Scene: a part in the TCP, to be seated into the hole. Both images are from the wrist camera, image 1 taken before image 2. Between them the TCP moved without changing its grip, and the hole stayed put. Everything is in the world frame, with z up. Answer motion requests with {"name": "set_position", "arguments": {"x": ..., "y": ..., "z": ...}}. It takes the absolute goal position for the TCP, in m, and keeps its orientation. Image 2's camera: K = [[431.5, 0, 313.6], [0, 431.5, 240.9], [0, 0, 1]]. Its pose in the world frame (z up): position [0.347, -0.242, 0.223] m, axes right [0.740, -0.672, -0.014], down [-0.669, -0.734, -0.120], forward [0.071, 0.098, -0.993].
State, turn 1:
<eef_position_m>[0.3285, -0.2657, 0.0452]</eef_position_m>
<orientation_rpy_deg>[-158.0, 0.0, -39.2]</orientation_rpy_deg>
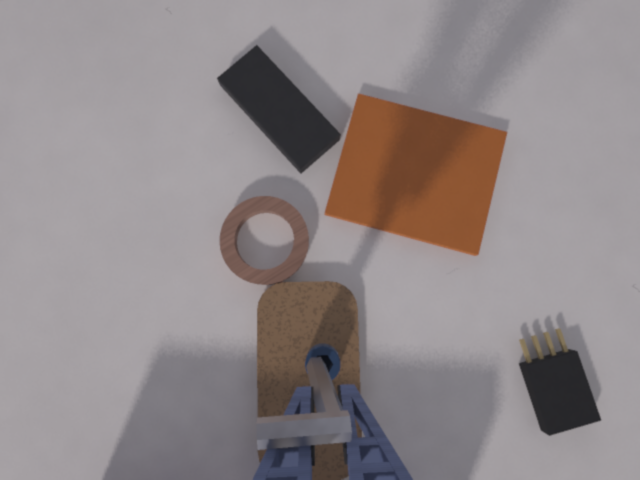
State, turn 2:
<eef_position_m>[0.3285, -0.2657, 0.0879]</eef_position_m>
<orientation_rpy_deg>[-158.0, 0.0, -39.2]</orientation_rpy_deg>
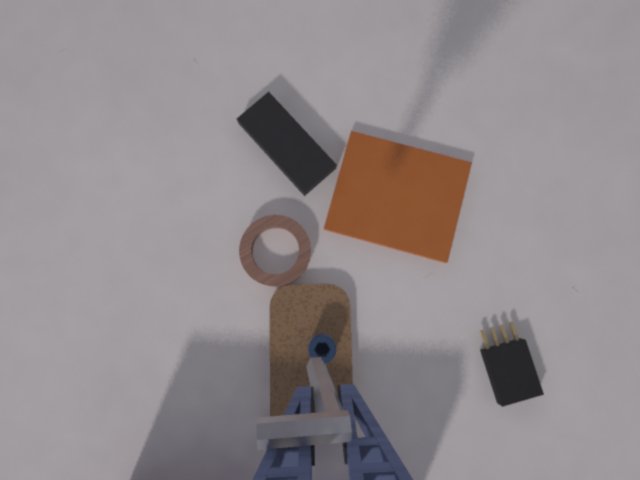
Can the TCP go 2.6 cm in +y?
{"name": "set_position", "arguments": {"x": 0.3285, "y": -0.2397, "z": 0.0879}}
